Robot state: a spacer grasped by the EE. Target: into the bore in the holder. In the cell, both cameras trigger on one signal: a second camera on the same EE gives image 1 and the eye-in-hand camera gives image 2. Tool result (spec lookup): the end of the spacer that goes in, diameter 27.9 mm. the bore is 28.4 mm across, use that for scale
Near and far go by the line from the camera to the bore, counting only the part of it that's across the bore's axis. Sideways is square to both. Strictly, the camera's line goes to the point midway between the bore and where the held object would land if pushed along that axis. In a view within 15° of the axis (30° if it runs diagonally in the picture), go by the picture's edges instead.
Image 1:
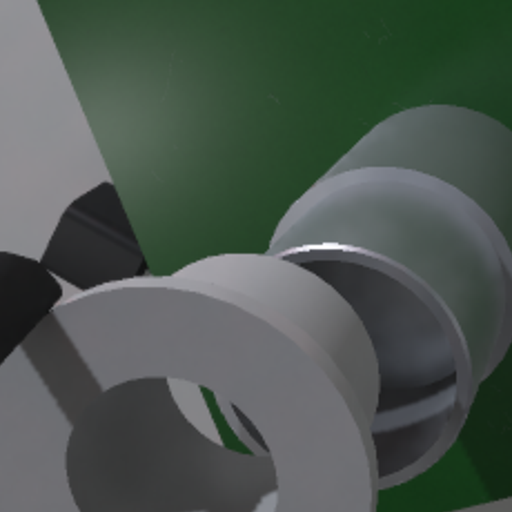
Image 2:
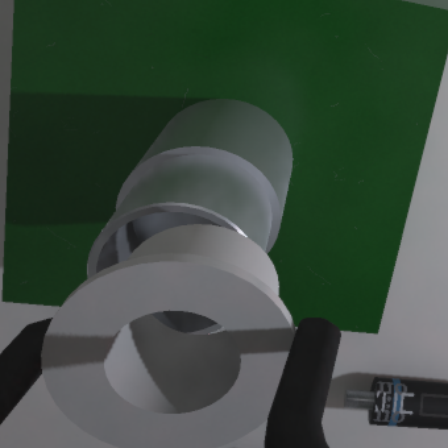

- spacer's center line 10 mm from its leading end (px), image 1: (210, 428)
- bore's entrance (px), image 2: (174, 275)
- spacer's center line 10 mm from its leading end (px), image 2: (186, 329)
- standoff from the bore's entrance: 8.6 mm
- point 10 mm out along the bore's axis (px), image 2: (158, 310)
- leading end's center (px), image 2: (200, 290)
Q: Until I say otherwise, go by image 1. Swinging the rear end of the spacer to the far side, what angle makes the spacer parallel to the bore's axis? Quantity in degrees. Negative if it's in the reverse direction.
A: 0.0
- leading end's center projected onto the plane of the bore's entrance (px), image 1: (286, 332)
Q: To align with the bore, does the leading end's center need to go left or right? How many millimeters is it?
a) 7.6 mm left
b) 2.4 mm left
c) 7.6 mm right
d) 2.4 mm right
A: c
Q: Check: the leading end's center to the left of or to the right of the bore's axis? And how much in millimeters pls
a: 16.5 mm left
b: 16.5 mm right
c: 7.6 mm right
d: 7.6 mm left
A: d
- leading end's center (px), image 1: (254, 373)
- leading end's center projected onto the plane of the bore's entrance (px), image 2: (211, 261)
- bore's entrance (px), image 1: (337, 373)
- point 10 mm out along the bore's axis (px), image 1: (304, 423)
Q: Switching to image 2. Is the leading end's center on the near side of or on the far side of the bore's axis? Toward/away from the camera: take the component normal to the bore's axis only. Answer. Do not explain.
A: near side
